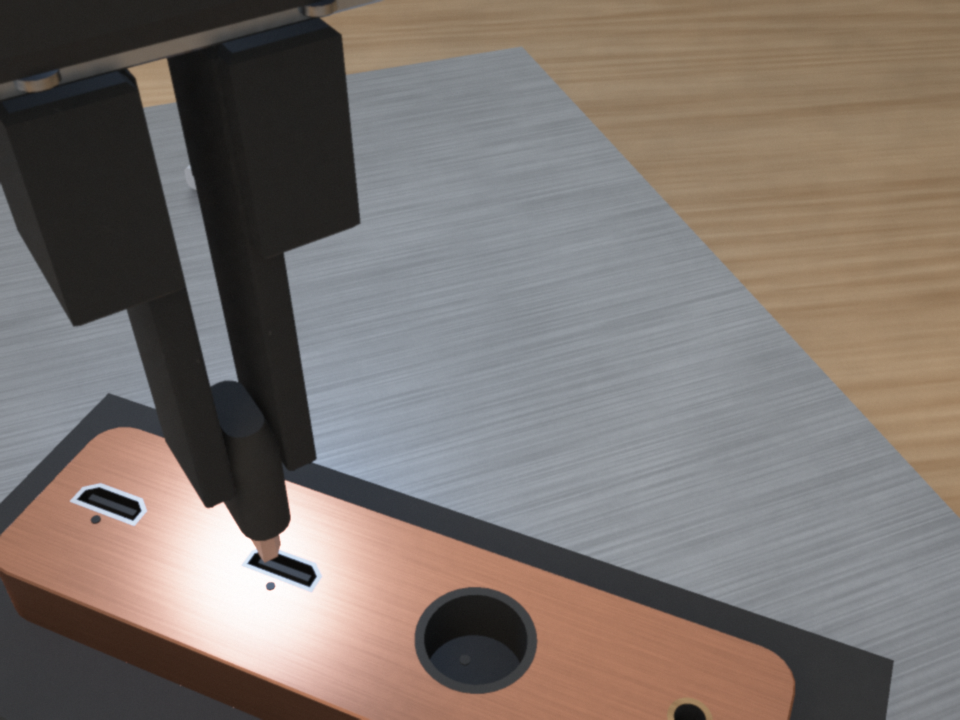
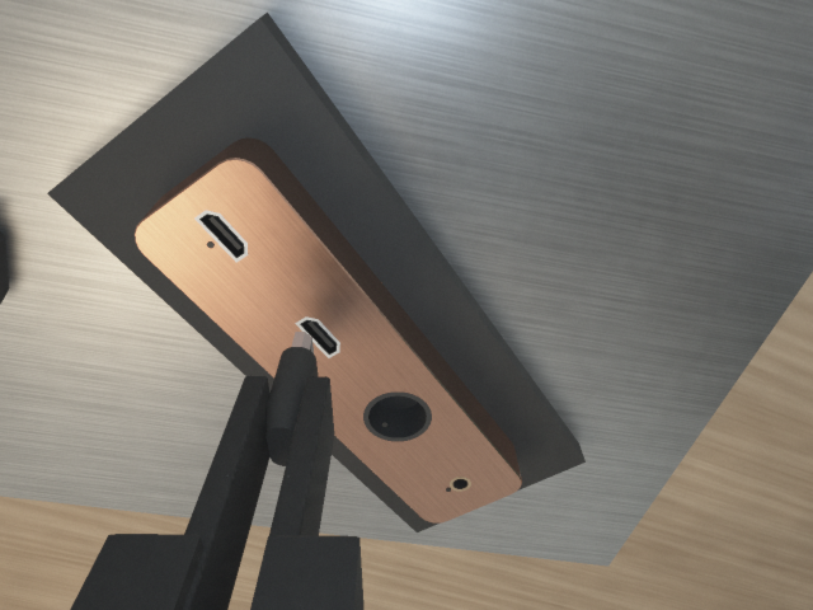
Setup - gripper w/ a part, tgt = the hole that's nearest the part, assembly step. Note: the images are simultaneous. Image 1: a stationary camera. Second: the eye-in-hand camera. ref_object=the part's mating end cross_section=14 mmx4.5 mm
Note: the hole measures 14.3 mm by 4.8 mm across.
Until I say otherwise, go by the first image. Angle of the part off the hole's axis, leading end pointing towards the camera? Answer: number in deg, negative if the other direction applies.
-3
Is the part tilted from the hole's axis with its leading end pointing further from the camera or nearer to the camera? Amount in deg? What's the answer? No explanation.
3° further
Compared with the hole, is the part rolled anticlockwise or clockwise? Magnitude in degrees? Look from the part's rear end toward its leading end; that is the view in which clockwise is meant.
34° clockwise
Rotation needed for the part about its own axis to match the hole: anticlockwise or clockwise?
Anticlockwise
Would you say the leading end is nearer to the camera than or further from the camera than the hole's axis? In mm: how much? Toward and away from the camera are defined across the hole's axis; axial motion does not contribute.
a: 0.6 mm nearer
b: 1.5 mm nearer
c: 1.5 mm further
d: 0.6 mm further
c
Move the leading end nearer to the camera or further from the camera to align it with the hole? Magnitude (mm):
1.5 mm nearer
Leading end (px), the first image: (259, 532)
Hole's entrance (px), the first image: (284, 566)
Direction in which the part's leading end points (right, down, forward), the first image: [-0.02, 0.71, 0.71]
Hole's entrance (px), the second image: (320, 336)
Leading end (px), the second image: (306, 350)
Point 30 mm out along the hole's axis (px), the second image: (307, 405)
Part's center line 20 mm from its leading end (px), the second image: (294, 400)
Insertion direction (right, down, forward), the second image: [-0.01, -0.56, 0.83]
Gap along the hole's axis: 10.1 mm
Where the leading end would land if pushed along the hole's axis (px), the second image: (310, 329)
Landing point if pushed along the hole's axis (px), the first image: (265, 564)
